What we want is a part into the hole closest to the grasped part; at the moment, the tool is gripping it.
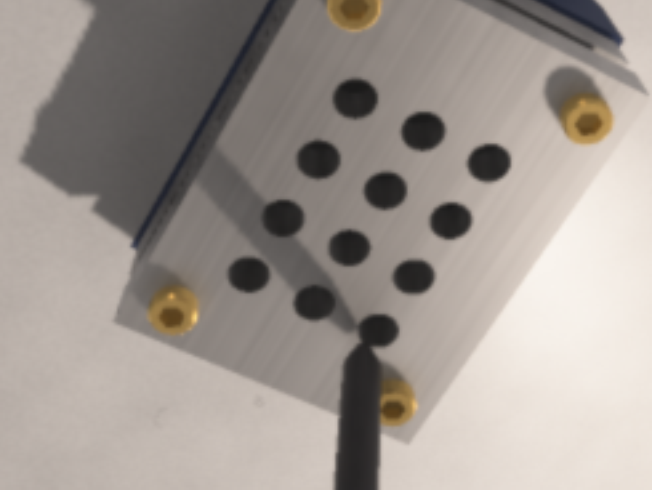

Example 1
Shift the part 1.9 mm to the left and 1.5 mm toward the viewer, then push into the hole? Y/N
No. That move goes the wrong way. Tilt the part's back end 3° to the right and 2° away from the viewer, pivoting on its tip. Shift the part 1.9 mm to the right and 1.5 mm toward the viewer. Then guide it straight in.
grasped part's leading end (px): (362, 349)
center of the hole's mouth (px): (378, 330)
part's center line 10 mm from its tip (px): (359, 418)
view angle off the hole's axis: 43°
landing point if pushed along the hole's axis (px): (362, 342)
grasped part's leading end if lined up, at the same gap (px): (378, 338)
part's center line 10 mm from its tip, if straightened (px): (364, 420)
